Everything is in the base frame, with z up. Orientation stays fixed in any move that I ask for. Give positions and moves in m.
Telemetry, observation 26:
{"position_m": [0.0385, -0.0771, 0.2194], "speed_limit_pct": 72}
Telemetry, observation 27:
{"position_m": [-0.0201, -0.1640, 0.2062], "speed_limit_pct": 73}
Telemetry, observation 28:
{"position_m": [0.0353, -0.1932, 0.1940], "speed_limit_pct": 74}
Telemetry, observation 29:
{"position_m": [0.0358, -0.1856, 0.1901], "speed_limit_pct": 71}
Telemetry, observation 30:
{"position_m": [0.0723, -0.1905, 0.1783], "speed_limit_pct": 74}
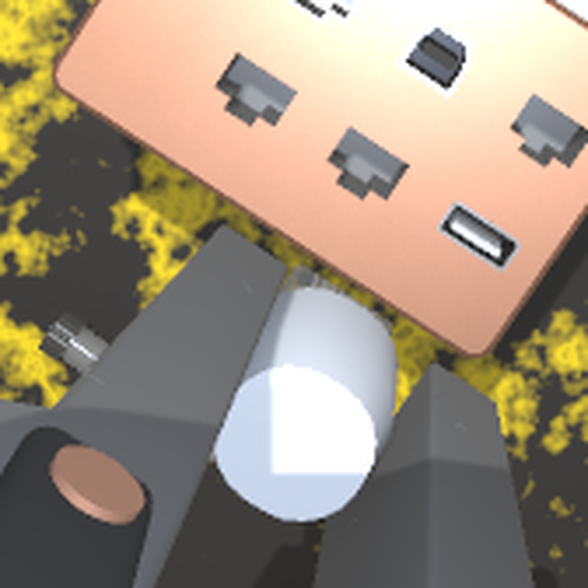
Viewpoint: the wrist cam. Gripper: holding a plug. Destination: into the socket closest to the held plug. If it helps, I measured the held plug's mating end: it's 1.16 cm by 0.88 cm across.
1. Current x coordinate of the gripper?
0.0723
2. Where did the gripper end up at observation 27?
[-0.0201, -0.1640, 0.2062]
